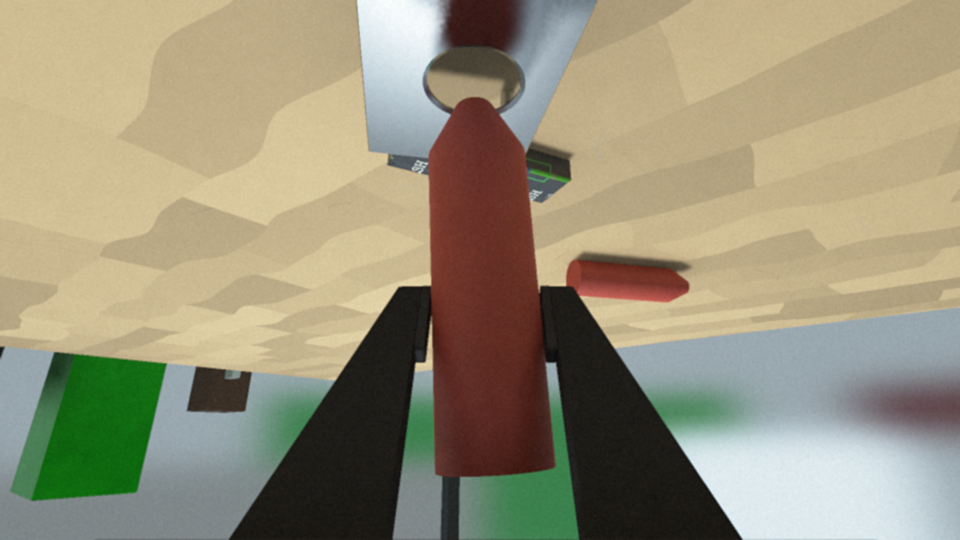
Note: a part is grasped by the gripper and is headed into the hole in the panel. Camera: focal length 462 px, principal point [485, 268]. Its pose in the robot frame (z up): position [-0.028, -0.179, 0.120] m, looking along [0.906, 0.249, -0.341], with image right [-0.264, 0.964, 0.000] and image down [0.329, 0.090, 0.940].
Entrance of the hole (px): [474, 85]
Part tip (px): [474, 109]
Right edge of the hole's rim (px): [520, 86]
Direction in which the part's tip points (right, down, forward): [-0.06, -0.95, 0.32]
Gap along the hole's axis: 6.8 mm
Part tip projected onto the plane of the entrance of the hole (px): [474, 89]
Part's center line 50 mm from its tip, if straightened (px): [472, 280]
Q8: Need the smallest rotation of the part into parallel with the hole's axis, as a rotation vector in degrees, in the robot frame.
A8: [4, 0, 0]
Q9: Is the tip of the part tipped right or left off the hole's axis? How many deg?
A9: Left, 3 degrees
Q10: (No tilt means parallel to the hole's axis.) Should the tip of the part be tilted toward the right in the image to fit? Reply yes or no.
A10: yes
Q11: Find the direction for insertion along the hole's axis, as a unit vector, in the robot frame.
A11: [0.00, 0.00, -1.00]
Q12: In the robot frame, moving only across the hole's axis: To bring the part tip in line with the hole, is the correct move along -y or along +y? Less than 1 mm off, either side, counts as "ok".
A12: ok
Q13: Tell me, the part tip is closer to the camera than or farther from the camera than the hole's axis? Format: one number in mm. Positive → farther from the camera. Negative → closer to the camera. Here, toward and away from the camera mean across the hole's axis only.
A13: 1.6
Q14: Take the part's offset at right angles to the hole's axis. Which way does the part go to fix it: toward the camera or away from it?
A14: Toward the camera, 1.6 mm.
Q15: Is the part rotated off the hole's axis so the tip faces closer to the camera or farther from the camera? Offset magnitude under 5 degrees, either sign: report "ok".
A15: ok
